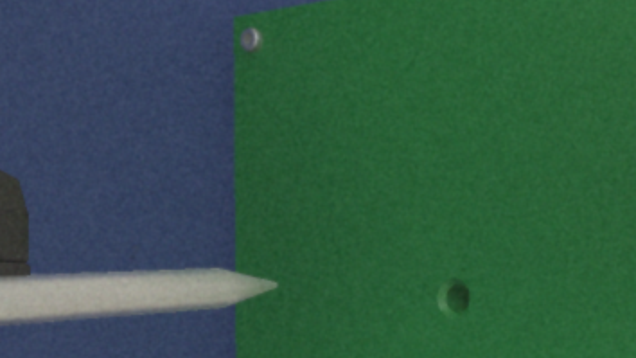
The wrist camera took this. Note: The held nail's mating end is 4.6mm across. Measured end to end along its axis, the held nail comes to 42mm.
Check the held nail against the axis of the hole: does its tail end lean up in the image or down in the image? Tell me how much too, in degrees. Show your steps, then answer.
Leading end at (275, 284)
20 mm back along its center line: (85, 295)
If it were straight, that would be at (85, 272)
The difference has a component of 23.2 px down in the image
At about 10.08 px/mm, that's 23.2 / 10.08 = 2.3 mm
Its tail end leans asin(2.3 / 20) = 7° that way, so its leading end points up in the image
=> Down, 7°

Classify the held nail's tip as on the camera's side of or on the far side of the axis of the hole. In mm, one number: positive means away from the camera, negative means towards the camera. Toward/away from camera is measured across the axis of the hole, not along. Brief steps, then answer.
Leading end at (275, 284), hole at (453, 298)
Gap along the axis ≈ 42.5 mm
Pushed straight in, it lands at (507, 299)
Its miss has a component of 54.1 px towards the camera
Scale that way ≈ 4.7 px/mm
Offset = 54.1 / 4.7 = 11.5 mm
=> -11.5

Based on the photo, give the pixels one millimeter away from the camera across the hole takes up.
4.6
